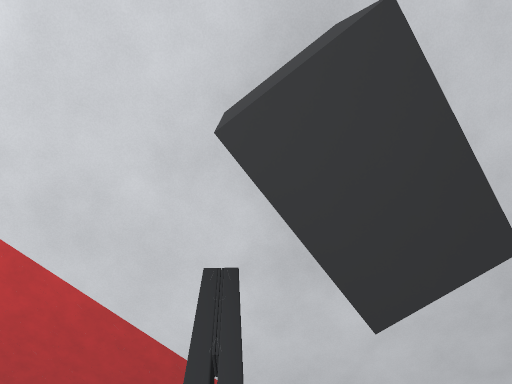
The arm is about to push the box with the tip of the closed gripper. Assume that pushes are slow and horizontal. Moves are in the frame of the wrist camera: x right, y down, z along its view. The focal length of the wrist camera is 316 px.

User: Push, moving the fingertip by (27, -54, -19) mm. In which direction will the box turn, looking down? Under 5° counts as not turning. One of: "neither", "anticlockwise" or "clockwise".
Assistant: clockwise

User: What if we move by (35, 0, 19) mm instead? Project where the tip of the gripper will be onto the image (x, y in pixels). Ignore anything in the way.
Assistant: (295, 269)

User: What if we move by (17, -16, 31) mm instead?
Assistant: (260, 234)
